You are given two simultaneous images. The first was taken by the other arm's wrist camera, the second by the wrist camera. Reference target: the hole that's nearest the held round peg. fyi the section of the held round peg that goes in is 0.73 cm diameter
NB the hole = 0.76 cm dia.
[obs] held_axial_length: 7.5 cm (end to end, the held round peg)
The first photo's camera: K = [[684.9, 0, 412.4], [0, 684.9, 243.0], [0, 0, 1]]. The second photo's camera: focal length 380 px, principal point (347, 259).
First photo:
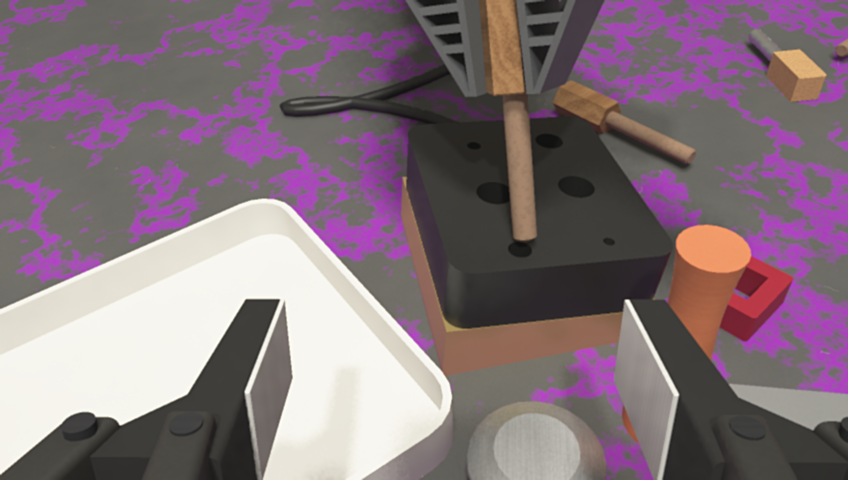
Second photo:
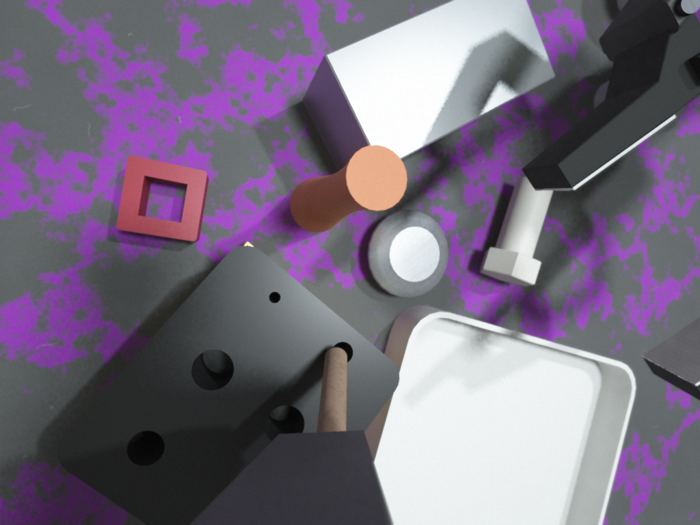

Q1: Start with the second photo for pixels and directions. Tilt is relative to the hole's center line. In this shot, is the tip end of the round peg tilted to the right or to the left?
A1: It's tilted to the right.
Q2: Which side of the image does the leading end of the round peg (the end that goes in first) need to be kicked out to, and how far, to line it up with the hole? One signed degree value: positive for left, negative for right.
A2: 11.4°
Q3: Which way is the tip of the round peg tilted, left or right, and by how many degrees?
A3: Right, 11.4 degrees
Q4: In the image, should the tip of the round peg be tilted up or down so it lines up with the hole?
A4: down
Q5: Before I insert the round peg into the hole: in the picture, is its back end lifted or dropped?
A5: Dropped
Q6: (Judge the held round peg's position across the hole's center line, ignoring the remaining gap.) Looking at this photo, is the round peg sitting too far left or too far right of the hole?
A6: It's sitting too far left.
